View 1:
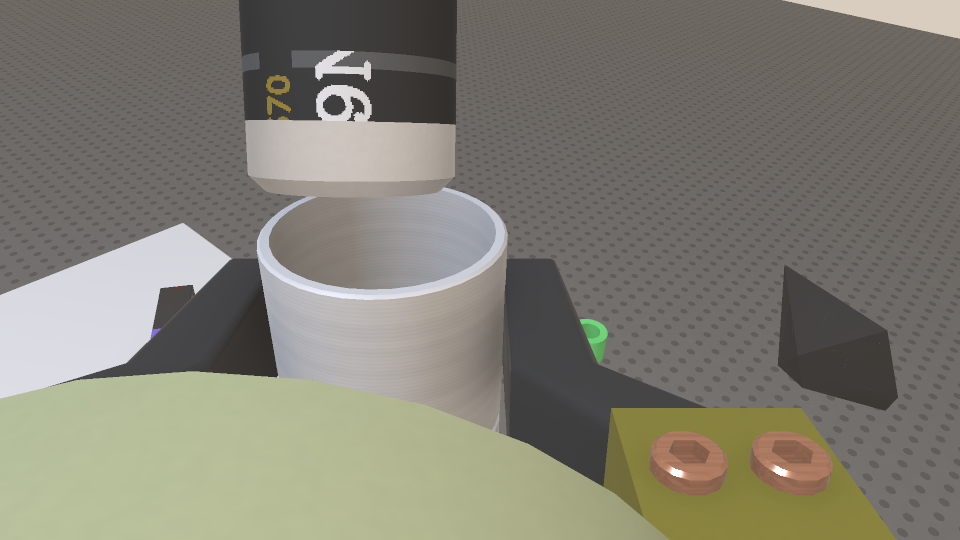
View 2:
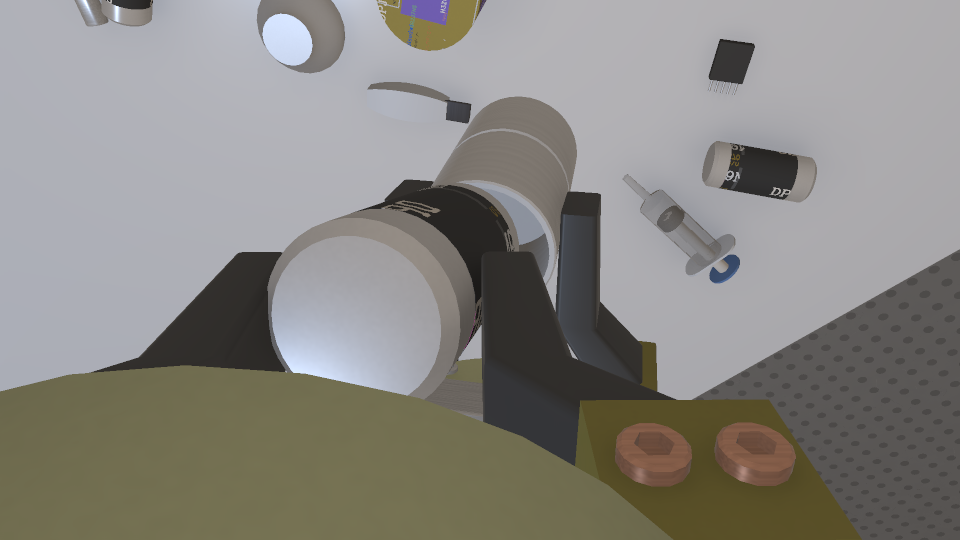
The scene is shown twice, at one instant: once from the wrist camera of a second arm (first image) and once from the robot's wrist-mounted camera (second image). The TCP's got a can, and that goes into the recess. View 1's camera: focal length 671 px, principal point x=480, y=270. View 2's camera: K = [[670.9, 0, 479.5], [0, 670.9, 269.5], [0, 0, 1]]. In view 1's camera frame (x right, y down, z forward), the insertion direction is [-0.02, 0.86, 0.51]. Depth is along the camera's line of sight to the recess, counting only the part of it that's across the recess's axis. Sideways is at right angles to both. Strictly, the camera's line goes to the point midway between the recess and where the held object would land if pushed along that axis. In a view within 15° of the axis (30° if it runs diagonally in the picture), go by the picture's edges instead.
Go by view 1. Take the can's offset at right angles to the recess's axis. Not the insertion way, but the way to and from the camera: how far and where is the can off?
4 mm too far from the camera
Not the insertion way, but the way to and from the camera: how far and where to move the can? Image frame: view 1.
4 mm closer to the camera
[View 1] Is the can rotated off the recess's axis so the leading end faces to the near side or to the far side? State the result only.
near side
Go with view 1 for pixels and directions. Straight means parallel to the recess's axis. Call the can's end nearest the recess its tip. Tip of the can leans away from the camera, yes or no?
No
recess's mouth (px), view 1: x=384, y=229
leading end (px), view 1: x=354, y=189
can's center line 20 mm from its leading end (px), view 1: x=351, y=33
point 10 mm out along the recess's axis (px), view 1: x=380, y=159
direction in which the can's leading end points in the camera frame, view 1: [-0.02, 0.98, 0.20]
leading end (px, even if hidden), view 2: x=457, y=245
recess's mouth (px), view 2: x=481, y=250
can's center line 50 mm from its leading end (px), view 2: x=376, y=307
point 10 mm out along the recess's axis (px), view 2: x=471, y=274
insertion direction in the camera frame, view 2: [0.20, -0.52, 0.83]
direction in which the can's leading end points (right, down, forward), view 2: [0.19, -0.21, 0.96]
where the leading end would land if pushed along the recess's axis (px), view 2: x=461, y=235
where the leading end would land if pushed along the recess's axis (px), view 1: x=356, y=218
